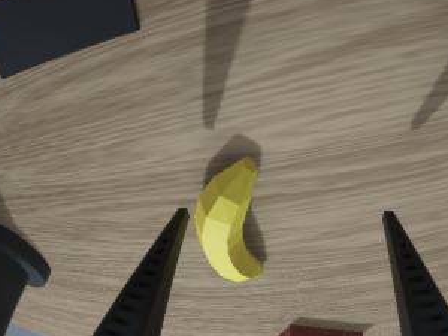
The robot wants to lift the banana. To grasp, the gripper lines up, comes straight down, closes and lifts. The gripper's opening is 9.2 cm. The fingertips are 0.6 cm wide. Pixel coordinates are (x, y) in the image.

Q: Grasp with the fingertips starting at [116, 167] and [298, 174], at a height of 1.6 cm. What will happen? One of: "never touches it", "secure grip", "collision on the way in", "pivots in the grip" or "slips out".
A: never touches it
